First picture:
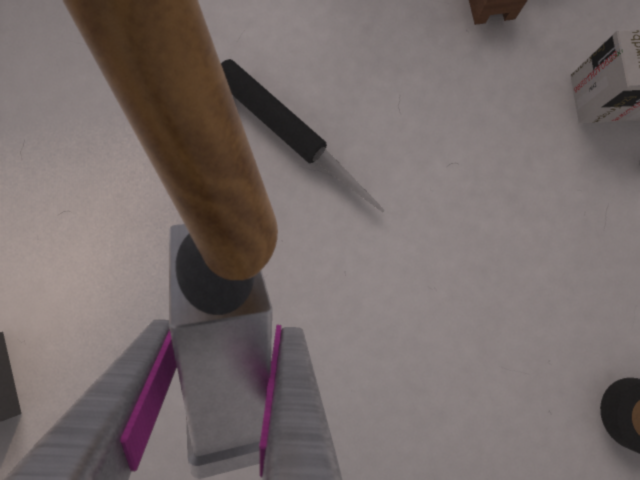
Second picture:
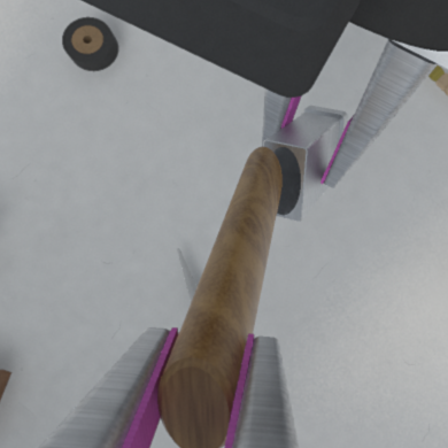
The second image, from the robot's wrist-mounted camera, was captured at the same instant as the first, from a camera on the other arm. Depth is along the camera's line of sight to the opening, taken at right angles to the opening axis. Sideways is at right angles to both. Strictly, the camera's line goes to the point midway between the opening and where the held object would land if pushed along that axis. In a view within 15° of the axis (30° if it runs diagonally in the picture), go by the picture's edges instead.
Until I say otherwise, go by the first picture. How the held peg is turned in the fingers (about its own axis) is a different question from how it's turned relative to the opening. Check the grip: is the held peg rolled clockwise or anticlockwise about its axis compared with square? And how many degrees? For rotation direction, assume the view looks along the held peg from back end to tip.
clockwise, 1°
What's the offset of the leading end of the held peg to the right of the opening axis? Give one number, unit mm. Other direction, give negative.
+5.4
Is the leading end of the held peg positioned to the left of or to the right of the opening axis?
right
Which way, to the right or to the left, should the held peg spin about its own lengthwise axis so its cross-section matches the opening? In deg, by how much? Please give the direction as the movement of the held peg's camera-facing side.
right, 1°
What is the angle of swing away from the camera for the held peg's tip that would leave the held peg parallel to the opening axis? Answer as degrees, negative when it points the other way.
0
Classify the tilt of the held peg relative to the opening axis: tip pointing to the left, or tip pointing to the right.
right
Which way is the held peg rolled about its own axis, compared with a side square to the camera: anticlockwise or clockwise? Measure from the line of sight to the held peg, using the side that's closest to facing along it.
clockwise
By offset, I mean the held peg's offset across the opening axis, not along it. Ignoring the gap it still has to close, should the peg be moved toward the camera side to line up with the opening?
No
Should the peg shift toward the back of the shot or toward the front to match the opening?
Toward the back
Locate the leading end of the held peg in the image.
(239, 233)
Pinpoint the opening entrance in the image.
(215, 263)
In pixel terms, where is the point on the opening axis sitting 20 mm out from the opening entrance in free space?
(208, 183)
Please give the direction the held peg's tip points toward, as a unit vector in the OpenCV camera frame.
[0.21, 0.75, 0.62]
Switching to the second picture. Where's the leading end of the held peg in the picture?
(262, 181)
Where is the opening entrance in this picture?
(282, 182)
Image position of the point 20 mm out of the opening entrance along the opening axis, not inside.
(263, 200)
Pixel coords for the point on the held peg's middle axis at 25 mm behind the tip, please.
(254, 210)
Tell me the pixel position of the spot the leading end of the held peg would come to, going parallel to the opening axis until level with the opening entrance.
(271, 173)
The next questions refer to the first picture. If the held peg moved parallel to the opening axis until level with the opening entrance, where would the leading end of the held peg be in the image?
(240, 268)
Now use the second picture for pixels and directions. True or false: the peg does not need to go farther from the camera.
True
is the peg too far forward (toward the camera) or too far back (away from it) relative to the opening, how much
too far back, 1.1 mm
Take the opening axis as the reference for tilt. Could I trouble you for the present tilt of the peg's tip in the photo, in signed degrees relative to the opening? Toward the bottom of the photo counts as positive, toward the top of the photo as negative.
-14°
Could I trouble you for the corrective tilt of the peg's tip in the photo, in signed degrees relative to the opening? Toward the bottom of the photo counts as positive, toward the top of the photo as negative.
+14°
